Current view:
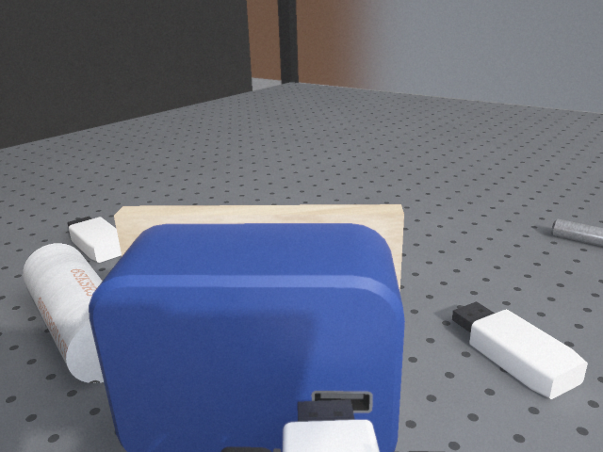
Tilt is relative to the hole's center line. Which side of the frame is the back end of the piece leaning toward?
Right
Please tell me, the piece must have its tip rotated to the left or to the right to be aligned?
To the right.
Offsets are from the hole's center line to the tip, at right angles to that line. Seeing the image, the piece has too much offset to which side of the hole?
The left
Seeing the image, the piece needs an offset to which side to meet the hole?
The right
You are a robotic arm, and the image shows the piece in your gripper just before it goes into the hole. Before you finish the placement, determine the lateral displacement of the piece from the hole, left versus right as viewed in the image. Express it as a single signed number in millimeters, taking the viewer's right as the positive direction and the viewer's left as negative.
-4 mm
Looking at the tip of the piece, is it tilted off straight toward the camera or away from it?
Away
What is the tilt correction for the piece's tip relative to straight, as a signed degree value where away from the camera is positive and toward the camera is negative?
-12°
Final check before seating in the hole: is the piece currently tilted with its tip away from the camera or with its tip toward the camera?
It is tilted with its tip 12° away from the camera.
